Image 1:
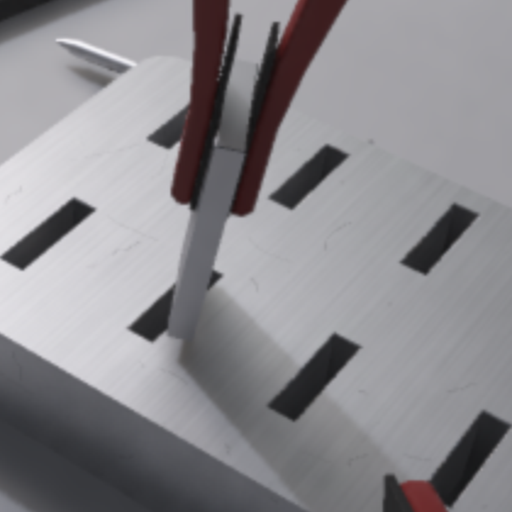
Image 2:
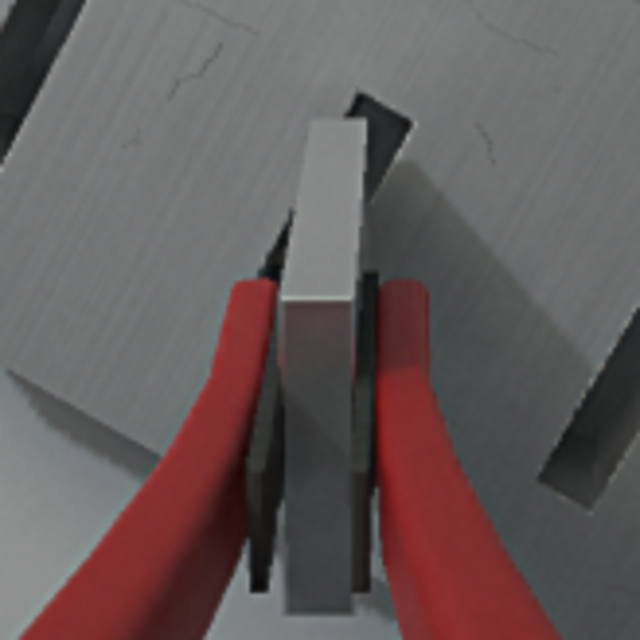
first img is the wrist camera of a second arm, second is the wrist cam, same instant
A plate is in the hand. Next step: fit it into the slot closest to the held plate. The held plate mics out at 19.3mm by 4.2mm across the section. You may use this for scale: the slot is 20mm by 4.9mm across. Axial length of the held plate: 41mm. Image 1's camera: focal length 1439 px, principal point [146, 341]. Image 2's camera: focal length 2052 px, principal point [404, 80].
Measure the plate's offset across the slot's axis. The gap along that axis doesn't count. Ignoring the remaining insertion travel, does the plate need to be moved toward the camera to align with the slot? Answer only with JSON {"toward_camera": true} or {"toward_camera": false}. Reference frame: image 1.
{"toward_camera": false}
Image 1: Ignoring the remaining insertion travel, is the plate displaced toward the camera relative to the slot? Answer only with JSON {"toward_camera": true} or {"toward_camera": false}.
{"toward_camera": true}
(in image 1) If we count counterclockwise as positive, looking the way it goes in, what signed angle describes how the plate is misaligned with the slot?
28°
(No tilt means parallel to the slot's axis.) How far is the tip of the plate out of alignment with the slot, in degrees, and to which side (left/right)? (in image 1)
6 degrees, left
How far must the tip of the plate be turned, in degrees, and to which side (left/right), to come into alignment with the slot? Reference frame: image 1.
6 degrees, right
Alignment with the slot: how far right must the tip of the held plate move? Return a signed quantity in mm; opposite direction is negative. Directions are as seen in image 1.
-1.6
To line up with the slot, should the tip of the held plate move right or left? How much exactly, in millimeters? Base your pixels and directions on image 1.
left, 1.6 mm
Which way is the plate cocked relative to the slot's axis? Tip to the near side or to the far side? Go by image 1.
far side
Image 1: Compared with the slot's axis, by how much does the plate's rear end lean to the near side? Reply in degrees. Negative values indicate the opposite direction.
4
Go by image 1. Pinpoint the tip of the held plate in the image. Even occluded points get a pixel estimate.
[186, 294]
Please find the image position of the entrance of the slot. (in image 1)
[176, 301]
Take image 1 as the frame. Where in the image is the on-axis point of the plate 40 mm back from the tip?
[236, 108]
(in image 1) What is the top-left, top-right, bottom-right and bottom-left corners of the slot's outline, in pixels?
[127, 328], [198, 262], [223, 275], [152, 342]
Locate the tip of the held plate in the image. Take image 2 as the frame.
[340, 242]
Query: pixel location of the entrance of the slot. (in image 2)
[324, 219]
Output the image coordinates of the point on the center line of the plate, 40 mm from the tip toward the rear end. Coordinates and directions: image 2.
[319, 454]
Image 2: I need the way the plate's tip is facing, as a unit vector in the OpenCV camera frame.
[0.00, -0.22, 0.97]
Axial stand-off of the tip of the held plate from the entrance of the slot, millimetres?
2.8 mm
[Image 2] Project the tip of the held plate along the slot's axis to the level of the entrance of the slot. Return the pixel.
[345, 234]
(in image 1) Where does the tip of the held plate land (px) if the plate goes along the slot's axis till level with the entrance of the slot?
[185, 307]
